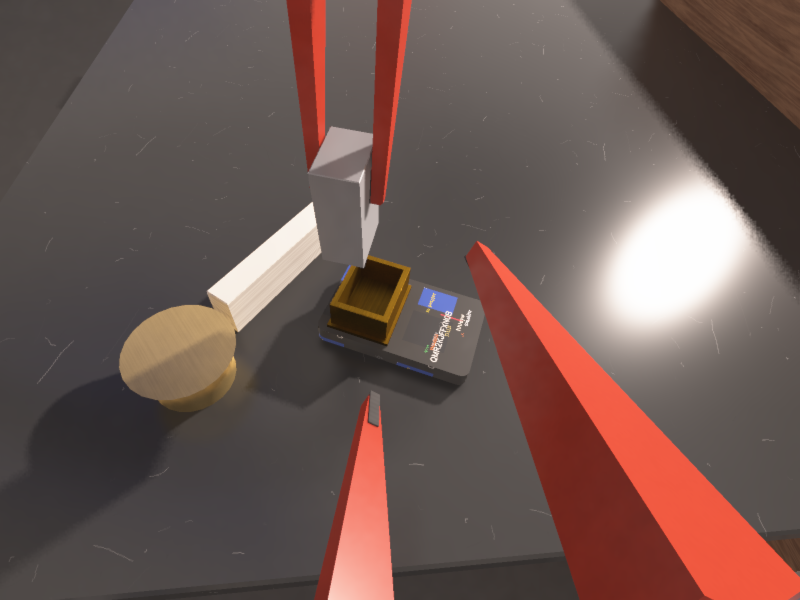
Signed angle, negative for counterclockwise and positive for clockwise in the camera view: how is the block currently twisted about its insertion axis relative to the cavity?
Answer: -6°
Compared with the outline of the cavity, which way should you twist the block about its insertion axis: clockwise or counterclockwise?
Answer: Twist it clockwise.
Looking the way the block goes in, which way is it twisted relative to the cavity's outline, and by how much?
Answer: Counterclockwise, 6°
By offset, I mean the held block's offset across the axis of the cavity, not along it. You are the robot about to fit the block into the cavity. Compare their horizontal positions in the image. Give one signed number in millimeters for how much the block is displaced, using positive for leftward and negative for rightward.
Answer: +12 mm
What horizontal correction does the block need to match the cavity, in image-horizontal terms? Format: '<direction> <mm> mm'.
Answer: right 12 mm
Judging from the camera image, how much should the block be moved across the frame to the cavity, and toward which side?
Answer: 12 mm toward the right
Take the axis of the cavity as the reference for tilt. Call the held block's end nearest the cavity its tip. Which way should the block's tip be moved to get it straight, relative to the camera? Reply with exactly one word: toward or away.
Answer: toward
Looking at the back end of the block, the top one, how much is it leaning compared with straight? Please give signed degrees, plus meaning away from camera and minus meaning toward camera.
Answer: -5°
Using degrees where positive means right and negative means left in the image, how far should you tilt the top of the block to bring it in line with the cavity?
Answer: 2°
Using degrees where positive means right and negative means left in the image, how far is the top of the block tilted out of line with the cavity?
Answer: -2°
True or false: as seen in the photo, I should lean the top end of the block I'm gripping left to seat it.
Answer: False
